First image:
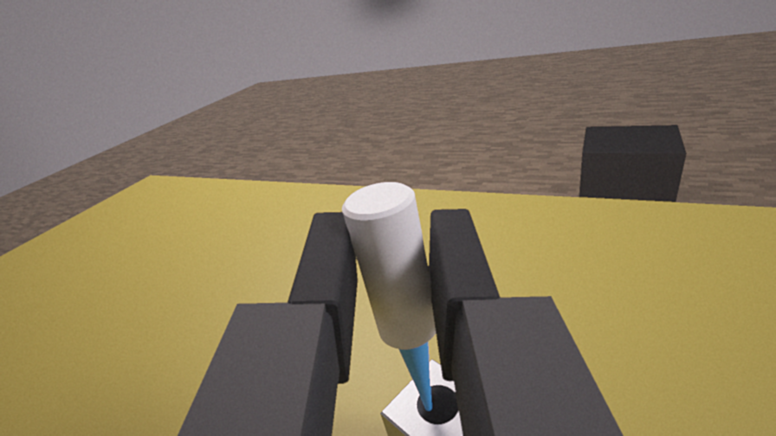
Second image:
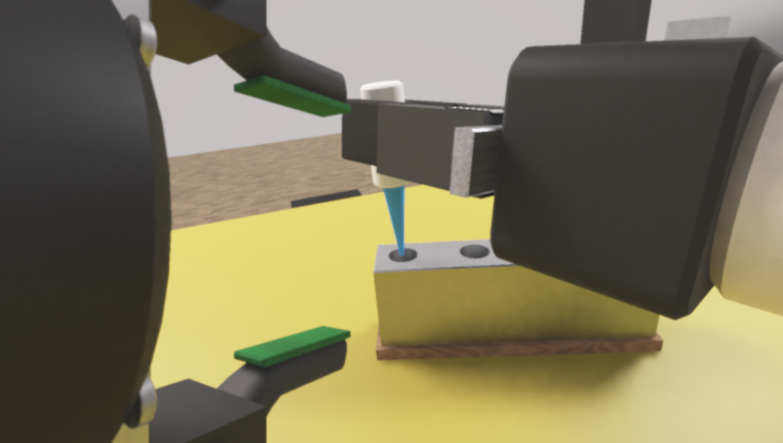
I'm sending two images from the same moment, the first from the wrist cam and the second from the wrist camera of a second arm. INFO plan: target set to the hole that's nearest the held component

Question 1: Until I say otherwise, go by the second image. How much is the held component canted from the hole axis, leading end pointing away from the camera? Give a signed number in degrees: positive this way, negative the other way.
-1
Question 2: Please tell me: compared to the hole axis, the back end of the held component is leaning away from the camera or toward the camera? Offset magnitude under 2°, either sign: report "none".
none
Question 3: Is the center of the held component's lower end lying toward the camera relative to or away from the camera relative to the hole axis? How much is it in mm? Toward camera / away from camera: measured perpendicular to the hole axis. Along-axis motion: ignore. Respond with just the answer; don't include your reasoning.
toward, 4.0 mm
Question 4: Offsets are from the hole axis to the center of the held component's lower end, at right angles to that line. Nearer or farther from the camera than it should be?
nearer
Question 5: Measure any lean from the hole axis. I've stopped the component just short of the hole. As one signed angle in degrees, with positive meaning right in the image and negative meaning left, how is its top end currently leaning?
-2°
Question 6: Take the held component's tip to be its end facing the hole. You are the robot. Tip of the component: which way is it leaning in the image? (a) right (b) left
a
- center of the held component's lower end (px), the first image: [428, 407]
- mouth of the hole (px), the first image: [437, 403]
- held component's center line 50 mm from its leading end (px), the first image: [400, 294]
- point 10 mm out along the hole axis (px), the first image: [434, 385]
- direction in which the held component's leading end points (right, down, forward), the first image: [0.20, 0.86, 0.48]
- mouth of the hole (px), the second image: [403, 254]
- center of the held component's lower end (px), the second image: [401, 254]
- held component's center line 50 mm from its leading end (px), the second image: [389, 155]
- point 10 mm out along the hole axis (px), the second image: [401, 236]
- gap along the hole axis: 2.3 mm
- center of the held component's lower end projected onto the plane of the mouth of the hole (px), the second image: [402, 258]
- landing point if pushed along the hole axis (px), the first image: [429, 411]
